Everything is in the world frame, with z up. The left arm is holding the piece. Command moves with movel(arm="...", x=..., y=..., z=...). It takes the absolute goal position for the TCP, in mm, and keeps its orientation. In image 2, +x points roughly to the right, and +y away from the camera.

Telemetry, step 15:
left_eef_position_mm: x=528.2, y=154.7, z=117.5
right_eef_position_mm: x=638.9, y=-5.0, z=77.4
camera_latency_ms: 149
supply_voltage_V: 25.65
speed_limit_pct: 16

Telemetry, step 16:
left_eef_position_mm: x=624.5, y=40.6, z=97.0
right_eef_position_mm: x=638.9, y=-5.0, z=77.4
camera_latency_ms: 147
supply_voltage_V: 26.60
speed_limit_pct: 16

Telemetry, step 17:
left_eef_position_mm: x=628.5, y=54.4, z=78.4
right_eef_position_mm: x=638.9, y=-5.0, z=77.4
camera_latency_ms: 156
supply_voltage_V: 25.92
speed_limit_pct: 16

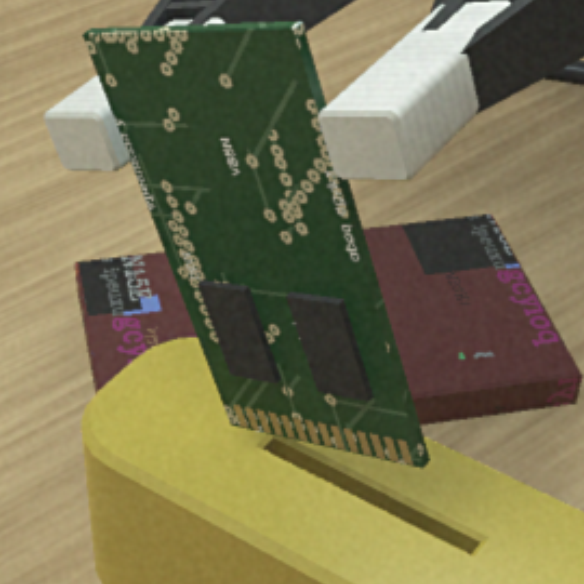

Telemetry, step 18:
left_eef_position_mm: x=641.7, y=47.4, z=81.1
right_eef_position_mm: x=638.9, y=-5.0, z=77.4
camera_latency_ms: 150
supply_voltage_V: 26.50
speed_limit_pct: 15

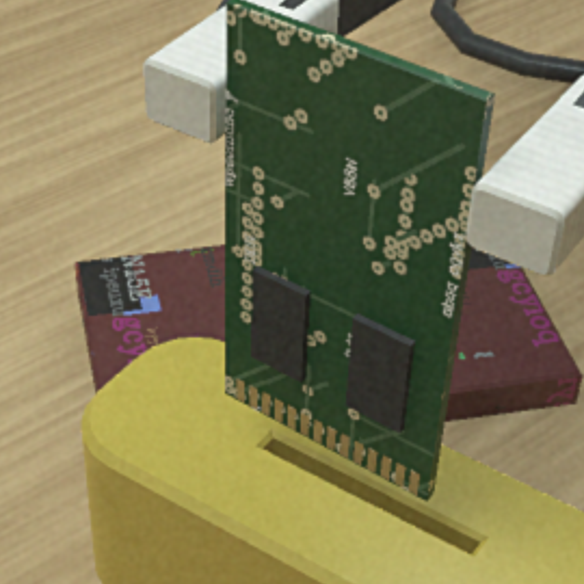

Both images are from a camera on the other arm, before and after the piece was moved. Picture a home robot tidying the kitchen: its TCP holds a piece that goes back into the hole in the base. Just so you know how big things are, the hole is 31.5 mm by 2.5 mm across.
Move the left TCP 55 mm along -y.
movel(arm="left", x=641.7, y=-7.6, z=81.1)

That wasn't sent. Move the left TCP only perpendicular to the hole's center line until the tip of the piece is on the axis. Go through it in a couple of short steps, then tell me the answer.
Now at x=641.7, y=47.4, z=81.1
Move by x=6.0, y=-0.1, z=0.0
x: 641.7 + 6.0 = 647.7
y: 47.4 - 0.1 = 47.3
z: 81.1 + 0.0 = 81.1
Answer: movel(arm="left", x=647.7, y=47.3, z=81.1)

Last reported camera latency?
150 ms
